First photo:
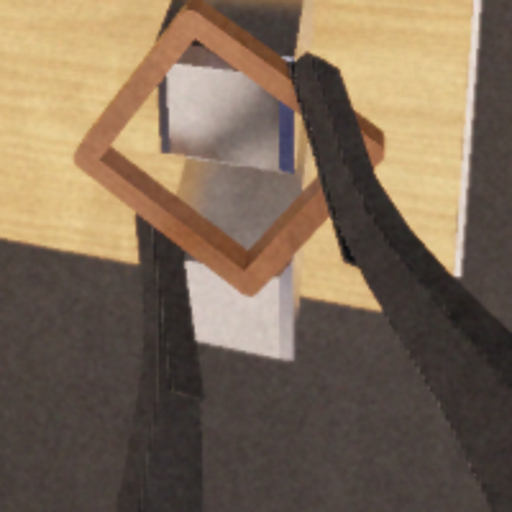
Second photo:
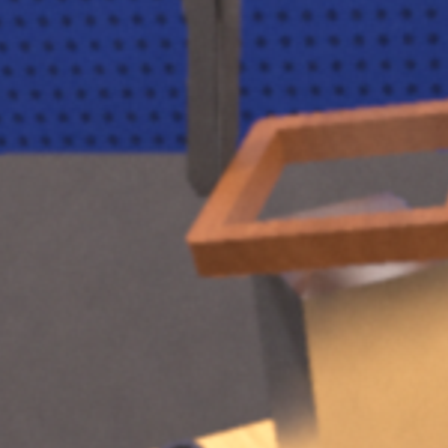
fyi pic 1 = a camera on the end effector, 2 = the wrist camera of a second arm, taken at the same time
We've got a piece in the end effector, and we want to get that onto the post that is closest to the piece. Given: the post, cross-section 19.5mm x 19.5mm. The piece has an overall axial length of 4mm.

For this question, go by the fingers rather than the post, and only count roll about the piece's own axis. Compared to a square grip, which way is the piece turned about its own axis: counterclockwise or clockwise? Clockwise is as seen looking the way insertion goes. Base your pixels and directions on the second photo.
counterclockwise

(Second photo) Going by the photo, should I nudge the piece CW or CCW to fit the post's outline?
Nudge it 34° CCW.

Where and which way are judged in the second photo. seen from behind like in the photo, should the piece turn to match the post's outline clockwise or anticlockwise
anticlockwise

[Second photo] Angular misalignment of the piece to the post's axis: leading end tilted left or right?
right

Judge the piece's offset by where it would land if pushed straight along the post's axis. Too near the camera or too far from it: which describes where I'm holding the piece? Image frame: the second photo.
Too far from it.

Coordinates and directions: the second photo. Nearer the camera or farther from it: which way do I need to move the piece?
Nearer the camera.

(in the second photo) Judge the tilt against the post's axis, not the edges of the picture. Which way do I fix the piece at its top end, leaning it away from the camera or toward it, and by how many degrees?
Away from the camera, 2°

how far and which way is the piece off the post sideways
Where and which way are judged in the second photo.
2 mm right

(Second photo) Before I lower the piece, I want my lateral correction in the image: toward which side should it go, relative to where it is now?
The left.
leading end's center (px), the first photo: (224, 139)
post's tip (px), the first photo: (222, 116)
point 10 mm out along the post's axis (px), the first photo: (210, 162)
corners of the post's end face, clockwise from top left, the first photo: (166, 62), (278, 76), (278, 170), (170, 153)
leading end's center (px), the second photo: (363, 202)
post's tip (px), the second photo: (352, 229)
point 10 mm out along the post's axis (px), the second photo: (343, 143)
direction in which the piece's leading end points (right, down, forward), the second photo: [0.17, 0.77, 0.61]
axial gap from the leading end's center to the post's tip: 3 mm
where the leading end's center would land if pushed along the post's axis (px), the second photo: (365, 223)
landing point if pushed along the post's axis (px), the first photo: (227, 128)
